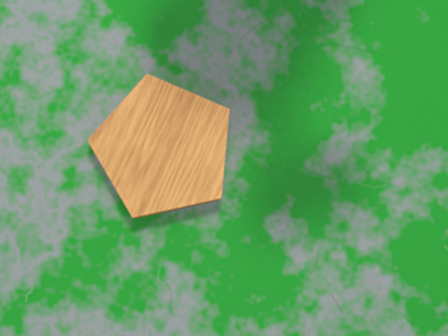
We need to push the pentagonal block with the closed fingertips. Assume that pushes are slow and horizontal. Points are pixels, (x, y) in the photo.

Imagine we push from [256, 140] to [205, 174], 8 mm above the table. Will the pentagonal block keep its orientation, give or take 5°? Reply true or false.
false
